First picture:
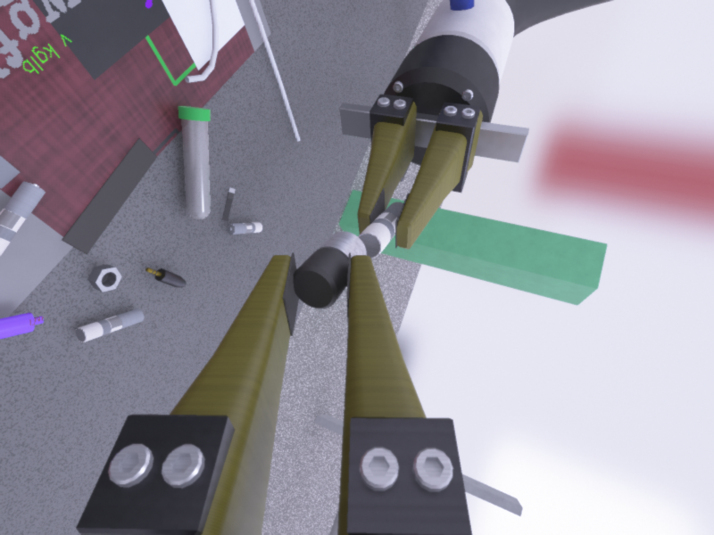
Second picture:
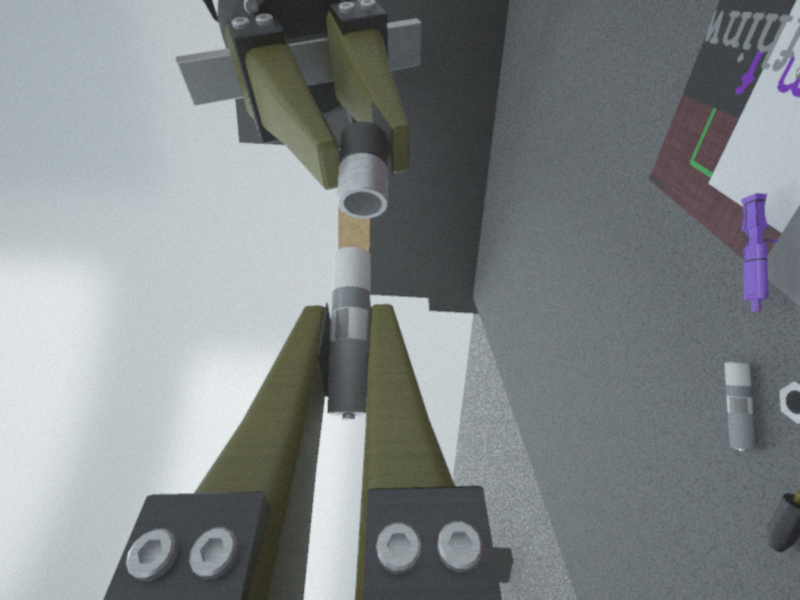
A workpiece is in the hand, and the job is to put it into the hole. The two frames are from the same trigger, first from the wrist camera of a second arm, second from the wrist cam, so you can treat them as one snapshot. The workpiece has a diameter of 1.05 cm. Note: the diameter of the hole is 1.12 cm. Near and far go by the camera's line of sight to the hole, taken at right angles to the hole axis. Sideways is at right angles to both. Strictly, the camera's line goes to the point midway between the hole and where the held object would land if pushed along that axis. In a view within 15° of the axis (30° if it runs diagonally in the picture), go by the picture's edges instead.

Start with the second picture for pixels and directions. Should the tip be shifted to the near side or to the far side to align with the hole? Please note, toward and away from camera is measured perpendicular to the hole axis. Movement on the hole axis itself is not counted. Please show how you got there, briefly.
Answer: The second picture: tip at (352, 254), hole at (362, 204)
The first picture: tip at (368, 245), hole at (346, 250)
Let g be the gap along the axis, d the offset away from the second picture's camera, and s the offset to the right in the second picture
s ≈ -2.7 mm
In the second picture it looks 14.1 mm out along the axis: 0.79 g + 0.61 d + 0.01 s = 14.1
In the first picture it looks 6.6 mm out along the axis: 0.57 g - 0.65 d - 0.5 s = 6.6
Solving: g = 14.4 mm, d = 4.5 mm
Answer: Near side

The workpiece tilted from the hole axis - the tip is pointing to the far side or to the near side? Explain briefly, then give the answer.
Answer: If it were straight, the workpiece would be seen about 59° from end-on
It's seen about 63° from end-on
Its rear end leans 63 - 59 = 4° to the far side, so its tip points to the near side
Answer: Near side

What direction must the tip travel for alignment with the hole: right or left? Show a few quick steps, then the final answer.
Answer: Tip at (352, 254), hole at (362, 204)
Gap along the axis ≈ 14.3 mm
Pushed straight in, it lands at (353, 213)
Its miss has a component of 9.4 px left
Scale that way ≈ 3.42 px/mm
Offset = 9.4 / 3.42 = 2.7 mm
Answer: Right

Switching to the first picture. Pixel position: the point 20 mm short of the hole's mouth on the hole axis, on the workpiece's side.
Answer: (366, 228)

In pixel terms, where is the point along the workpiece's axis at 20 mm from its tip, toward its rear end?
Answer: (383, 228)

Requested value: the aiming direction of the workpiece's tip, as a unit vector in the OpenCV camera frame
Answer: [-0.35, 0.41, -0.84]

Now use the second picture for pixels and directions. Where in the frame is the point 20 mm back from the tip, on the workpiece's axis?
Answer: (350, 321)

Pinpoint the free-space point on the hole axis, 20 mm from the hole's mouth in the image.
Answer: (361, 264)

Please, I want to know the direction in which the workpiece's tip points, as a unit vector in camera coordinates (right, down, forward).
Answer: [-0.02, -0.93, 0.36]

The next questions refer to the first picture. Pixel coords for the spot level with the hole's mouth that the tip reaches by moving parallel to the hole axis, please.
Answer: (354, 263)

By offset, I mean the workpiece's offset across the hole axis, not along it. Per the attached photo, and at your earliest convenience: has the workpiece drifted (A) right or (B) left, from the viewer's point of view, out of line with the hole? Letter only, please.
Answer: A

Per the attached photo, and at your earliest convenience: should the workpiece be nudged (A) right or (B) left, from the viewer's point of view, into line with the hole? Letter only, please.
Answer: B
